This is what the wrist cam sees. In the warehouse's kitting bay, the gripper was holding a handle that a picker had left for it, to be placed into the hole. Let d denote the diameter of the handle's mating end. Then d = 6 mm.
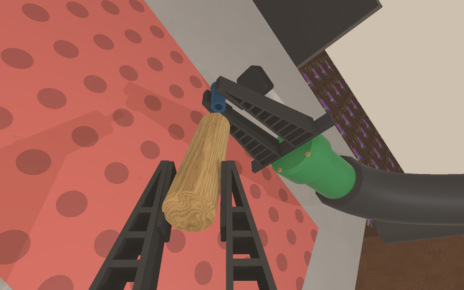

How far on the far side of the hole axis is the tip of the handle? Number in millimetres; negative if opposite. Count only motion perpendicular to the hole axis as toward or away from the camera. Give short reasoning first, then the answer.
Tip at [218, 116], hole at [218, 107]
Gap along the axis ≈ 14.9 mm
Pushed straight in, it lands at [218, 103]
Its miss has a component of 4.0 px towards the camera
Scale that way ≈ 0.99 px/mm
Offset = 4.0 / 0.99 = 4.0 mm
=> -4.0
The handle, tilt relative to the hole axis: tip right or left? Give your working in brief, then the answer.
Tip at [218, 116]
50 mm back along its center line: [208, 146]
If it were straight, that would be at [215, 170]
The difference has a component of 7.9 px left
At about 1.72 px/mm, that's 7.9 / 1.72 = 4.6 mm
Its back end leans asin(4.6 / 50) = 5° that way, so its tip points right
=> right
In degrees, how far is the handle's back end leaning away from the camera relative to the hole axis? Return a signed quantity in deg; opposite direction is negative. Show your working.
If it were straight, the handle would be seen about 41° from end-on
It's seen about 21° from end-on
Its back end leans 41 - 21 = 20° towards the camera, so its tip points away from the camera
=> -20
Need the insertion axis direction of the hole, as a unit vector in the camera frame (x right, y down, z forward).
[-0.01, -0.74, 0.67]
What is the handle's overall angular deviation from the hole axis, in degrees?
22°
